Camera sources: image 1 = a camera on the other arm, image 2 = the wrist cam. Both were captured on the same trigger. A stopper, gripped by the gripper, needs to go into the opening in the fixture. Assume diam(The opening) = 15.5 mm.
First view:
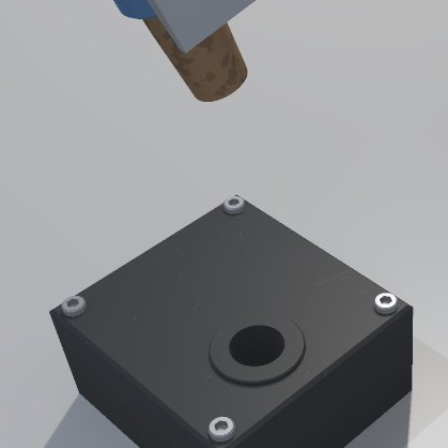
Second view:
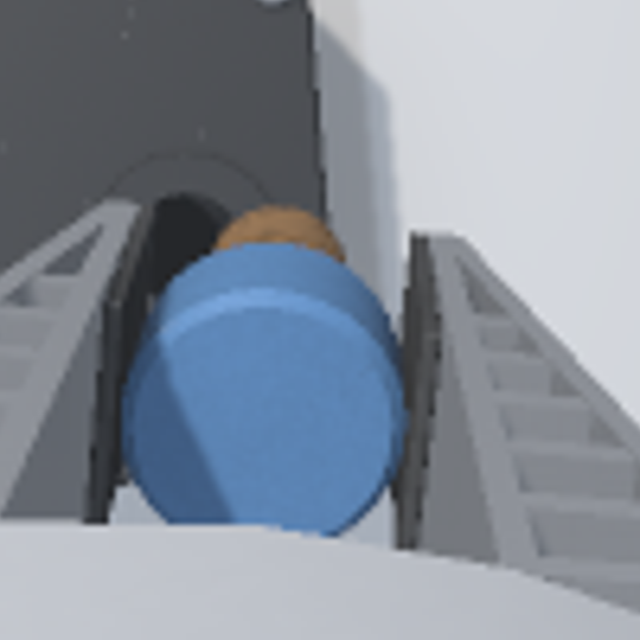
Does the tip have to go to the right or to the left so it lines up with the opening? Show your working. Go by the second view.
Tip at [278, 273], opening at [186, 250]
Gap along the axis ≈ 83.9 mm
Pushed straight in, it lands at [205, 251]
Its miss has a component of 19.3 px to the right
Scale that way ≈ 7.4 px/mm
Offset = 19.3 / 7.4 = 2.6 mm
=> Left
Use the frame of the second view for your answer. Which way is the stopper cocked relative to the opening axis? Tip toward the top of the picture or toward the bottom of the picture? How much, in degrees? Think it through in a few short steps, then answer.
Tip at [278, 273]
30 mm back along its center line: [266, 397]
If it were straight, that would be at [325, 287]
The difference has a component of 110.4 px toward the bottom of the picture
At about 13.37 px/mm, that's 110.4 / 13.37 = 8.3 mm
Its rear end leans asin(8.3 / 30) = 16° that way, so its tip points toward the top of the picture
=> 16 degrees up
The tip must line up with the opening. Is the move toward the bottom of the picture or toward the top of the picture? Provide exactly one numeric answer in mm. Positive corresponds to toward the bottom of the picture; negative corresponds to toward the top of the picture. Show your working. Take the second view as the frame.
Tip at [278, 273], opening at [186, 250]
Gap along the axis ≈ 83.9 mm
Pushed straight in, it lands at [205, 251]
Its miss has a component of 1.6 px toward the bottom of the picture
Scale that way ≈ 7.42 px/mm
Offset = 1.6 / 7.42 = 0.2 mm
=> -0.2
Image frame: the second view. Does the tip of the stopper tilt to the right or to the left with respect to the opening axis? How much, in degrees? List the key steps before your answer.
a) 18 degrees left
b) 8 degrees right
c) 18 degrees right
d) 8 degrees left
Tip at [278, 273]
30 mm back along its center line: [266, 397]
If it were straight, that would be at [325, 287]
The difference has a component of 56.8 px to the left
At about 13.14 px/mm, that's 56.8 / 13.14 = 4.3 mm
Its rear end leans asin(4.3 / 30) = 8° that way, so its tip points to the right
=> b
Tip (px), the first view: [220, 81]
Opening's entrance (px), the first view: [256, 345]
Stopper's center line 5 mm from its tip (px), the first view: [209, 62]
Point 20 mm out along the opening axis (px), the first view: [248, 292]
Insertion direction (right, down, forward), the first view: [0.04, 0.69, 0.72]
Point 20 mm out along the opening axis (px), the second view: [197, 253]
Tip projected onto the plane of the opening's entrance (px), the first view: [262, 350]
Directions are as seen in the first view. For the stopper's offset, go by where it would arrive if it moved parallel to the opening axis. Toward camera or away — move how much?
2.4 mm away from the camera.
